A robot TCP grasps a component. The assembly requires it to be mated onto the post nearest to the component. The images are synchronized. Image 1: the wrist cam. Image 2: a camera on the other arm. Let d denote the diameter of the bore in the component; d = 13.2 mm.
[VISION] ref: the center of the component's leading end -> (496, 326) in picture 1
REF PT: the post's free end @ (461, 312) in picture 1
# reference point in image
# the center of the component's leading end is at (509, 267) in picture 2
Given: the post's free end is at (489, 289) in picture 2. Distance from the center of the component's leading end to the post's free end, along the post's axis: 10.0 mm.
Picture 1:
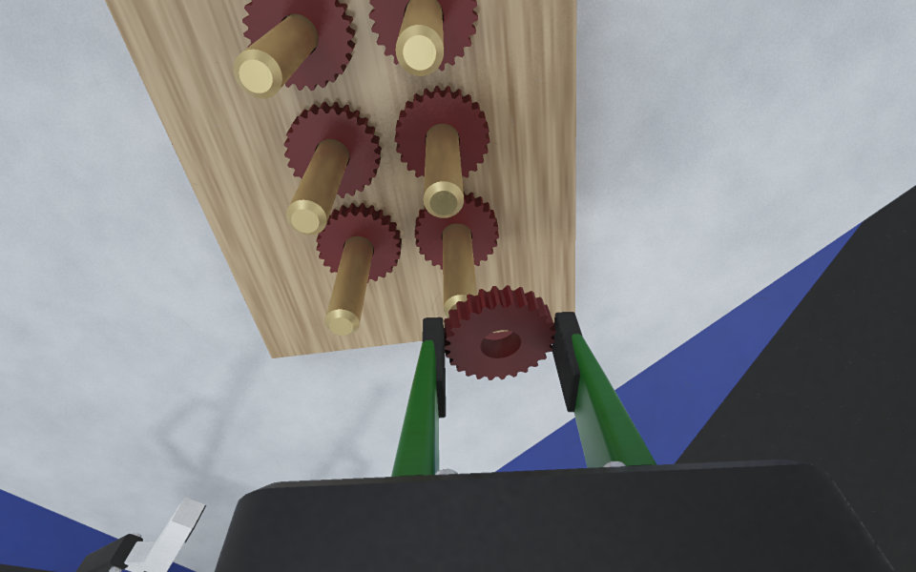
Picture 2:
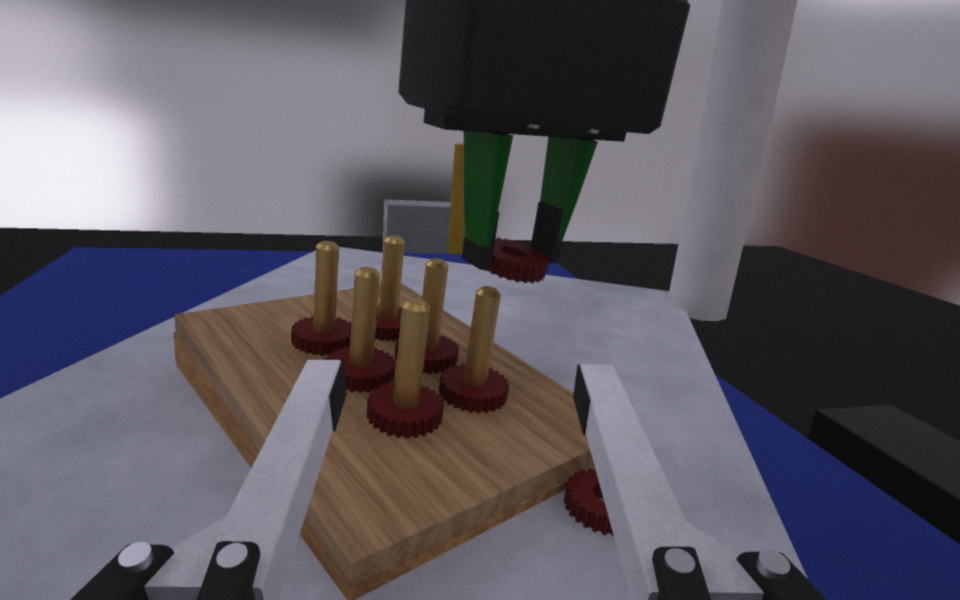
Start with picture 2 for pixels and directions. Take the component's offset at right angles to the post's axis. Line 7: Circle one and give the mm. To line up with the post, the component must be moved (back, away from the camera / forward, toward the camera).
Forward, toward the camera, 8.4 mm

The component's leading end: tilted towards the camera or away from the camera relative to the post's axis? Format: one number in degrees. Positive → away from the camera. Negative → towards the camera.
2

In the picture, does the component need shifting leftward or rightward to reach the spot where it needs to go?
It needs shifting leftward.

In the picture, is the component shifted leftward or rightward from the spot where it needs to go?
It's shifted rightward.

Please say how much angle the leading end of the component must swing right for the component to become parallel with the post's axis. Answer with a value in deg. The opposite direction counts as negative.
7

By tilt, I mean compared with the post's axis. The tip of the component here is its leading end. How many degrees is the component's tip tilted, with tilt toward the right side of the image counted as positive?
-7°

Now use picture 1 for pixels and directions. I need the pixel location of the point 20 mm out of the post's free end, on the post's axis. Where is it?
(463, 352)

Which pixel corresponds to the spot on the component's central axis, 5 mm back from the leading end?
(499, 337)

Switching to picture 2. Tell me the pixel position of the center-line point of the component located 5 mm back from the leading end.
(511, 257)

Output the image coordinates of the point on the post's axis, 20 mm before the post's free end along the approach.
(495, 249)

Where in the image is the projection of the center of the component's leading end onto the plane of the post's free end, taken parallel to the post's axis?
(505, 285)

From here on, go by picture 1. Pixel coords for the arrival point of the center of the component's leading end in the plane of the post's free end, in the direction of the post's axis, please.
(494, 307)

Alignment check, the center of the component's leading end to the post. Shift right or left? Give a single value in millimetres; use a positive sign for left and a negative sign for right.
11.5

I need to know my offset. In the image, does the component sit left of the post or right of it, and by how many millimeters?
Right of it, 11.5 mm

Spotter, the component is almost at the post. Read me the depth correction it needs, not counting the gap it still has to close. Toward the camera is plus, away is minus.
-0.8 mm

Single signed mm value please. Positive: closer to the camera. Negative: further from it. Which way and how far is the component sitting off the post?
0.8
